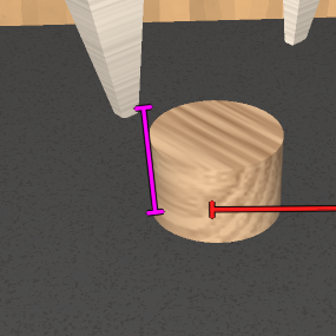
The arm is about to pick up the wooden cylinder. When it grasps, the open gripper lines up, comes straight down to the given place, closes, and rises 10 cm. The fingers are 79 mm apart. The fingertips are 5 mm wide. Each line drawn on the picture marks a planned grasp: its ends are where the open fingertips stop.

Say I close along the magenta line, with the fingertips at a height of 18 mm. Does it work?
No
